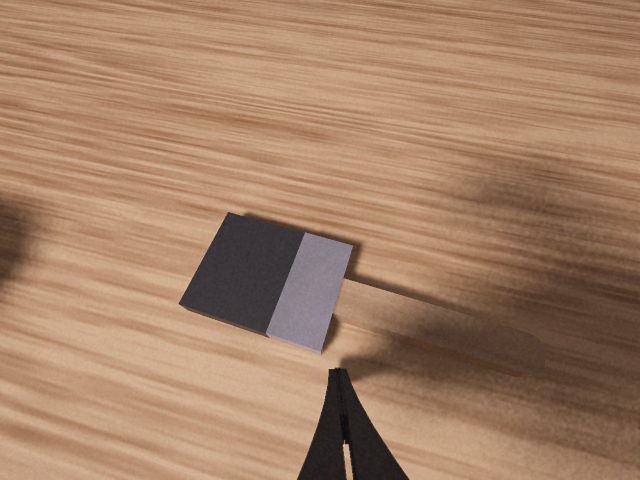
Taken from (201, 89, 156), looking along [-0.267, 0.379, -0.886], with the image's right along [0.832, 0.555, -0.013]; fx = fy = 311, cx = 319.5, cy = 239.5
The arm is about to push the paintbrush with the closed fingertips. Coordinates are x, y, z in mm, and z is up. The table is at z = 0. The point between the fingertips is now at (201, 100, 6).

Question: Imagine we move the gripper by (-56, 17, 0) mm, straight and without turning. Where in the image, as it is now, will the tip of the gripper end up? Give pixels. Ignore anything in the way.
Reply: (262, 281)

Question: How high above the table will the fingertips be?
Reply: 6 mm

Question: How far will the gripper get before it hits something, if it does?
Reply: About 9 mm
